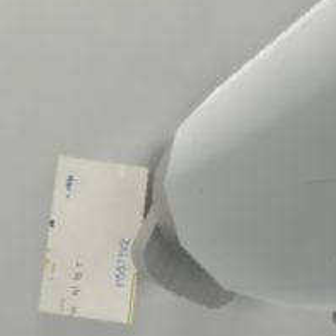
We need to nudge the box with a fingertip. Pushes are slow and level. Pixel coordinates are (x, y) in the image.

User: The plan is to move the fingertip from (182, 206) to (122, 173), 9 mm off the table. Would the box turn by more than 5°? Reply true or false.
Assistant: true
